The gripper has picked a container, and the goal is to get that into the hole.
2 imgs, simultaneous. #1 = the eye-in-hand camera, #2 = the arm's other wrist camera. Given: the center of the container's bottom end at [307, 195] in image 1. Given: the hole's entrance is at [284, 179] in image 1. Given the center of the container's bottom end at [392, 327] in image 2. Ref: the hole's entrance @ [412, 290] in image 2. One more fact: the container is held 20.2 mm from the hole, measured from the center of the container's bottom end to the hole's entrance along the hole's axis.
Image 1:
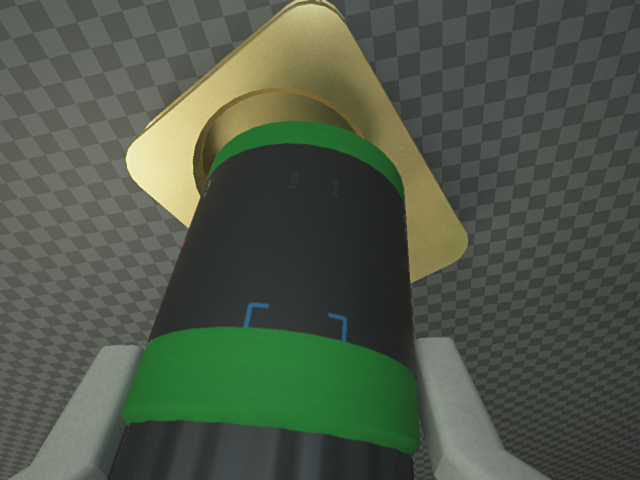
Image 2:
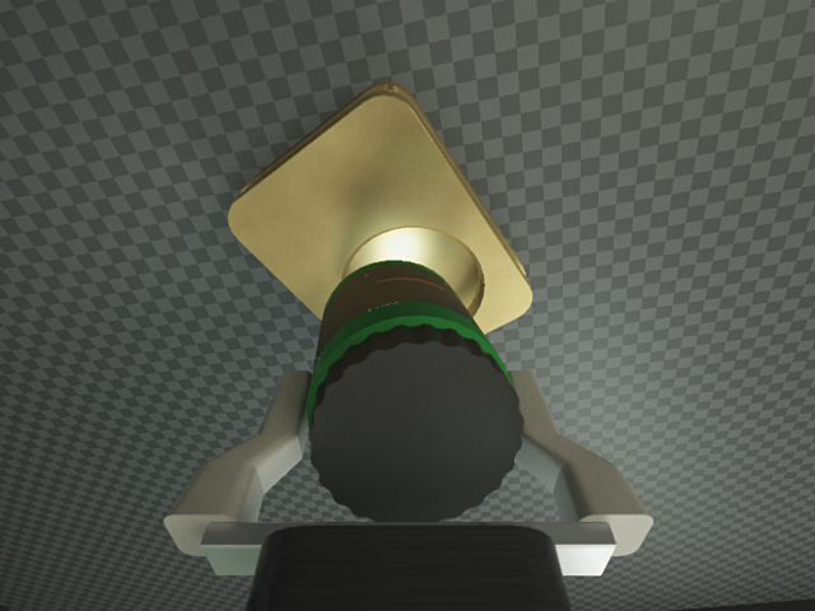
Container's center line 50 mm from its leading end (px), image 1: [285, 350]
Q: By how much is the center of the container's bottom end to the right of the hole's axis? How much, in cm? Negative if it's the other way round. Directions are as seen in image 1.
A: +0.83
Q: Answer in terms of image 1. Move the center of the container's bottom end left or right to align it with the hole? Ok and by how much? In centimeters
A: Left, 0.83 cm
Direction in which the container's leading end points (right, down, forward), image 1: [0.09, -0.81, 0.58]
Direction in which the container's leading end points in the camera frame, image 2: [-0.11, -0.31, 0.94]
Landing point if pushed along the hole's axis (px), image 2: [394, 299]
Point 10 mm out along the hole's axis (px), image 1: [282, 193]
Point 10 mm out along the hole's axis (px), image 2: [412, 303]
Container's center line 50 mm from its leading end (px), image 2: [405, 382]
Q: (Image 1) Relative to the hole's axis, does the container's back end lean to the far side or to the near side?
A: Far side
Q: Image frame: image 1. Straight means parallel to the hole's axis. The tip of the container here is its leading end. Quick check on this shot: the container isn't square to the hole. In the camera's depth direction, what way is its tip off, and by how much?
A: Toward the camera, 18°
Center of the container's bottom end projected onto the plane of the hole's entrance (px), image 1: [307, 166]
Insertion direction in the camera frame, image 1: [-0.03, -0.61, 0.79]
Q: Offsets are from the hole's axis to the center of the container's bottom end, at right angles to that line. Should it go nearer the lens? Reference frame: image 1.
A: No
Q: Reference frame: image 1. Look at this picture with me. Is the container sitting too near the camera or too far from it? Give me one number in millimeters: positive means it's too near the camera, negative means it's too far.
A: +5.9 mm
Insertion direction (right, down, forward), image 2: [0.00, -0.58, 0.81]
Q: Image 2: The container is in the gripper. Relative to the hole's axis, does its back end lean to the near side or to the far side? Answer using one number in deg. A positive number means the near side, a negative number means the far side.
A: +17
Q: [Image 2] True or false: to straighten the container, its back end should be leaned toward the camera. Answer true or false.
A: false
